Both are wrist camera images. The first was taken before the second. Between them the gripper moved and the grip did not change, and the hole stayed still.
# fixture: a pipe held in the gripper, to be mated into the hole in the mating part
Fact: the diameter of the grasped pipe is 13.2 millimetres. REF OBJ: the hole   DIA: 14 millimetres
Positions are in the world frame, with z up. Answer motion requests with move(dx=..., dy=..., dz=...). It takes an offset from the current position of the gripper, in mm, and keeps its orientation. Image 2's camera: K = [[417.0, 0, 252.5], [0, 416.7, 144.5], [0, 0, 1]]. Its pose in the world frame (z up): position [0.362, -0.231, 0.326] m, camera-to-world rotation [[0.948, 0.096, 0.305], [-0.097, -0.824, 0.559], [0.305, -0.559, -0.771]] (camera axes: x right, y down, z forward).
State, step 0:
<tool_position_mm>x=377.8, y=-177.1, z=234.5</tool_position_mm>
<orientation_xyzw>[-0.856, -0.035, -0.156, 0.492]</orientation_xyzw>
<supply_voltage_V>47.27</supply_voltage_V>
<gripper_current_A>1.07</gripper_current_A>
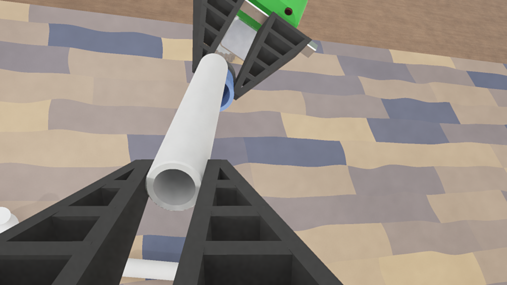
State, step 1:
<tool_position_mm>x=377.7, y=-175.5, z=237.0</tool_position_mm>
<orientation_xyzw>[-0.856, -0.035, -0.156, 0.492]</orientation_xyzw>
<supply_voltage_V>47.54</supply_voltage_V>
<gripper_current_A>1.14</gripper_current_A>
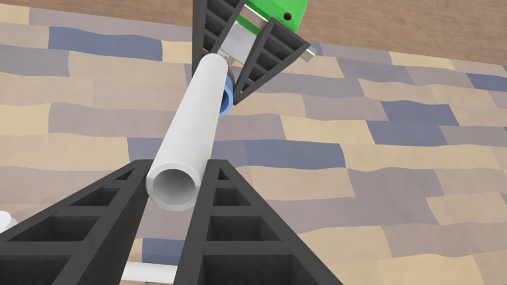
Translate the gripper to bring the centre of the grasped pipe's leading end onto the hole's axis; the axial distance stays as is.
move(dx=2.9, dy=-8.8, dz=-12.3)
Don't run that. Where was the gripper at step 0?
x=377.8, y=-177.1, z=234.5
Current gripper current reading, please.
1.14 A
